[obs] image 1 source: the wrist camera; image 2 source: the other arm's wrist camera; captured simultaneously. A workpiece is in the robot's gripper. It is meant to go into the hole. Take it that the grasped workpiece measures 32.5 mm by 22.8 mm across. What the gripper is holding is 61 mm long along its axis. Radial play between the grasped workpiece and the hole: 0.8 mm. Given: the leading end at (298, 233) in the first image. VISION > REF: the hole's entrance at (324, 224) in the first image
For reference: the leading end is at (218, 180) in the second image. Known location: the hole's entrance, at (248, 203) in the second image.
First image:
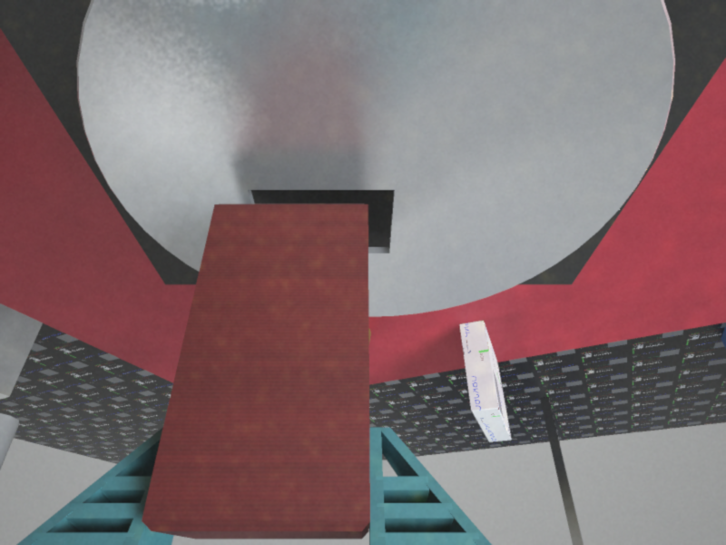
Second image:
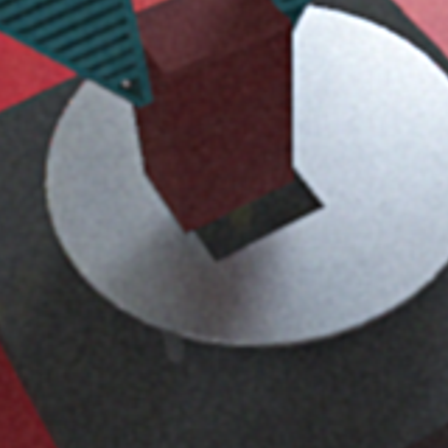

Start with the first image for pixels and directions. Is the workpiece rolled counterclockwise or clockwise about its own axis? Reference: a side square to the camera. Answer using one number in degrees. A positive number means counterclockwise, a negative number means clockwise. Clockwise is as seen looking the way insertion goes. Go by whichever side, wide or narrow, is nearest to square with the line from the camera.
10.1
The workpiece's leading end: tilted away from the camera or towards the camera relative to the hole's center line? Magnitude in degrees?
Towards, 2.0 deg
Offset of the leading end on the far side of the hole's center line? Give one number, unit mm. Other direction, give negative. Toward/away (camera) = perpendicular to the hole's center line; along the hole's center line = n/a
-4.9
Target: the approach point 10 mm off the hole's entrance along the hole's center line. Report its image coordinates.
(322, 256)
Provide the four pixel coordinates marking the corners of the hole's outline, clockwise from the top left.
(247, 189), (394, 189), (389, 253), (265, 253)
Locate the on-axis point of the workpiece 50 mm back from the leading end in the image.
(276, 460)
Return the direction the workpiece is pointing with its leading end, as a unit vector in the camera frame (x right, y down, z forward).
[0.00, -0.84, 0.54]
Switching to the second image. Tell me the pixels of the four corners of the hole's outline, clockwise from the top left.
(171, 200), (279, 147), (326, 207), (215, 263)
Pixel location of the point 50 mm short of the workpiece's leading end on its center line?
(207, 52)
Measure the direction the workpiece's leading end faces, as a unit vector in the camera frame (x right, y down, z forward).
[-0.01, 0.41, 0.91]
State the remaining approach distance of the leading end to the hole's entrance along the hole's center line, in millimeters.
7.6 mm
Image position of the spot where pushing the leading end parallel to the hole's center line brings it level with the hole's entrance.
(220, 197)
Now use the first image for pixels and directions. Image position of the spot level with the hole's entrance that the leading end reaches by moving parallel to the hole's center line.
(300, 208)
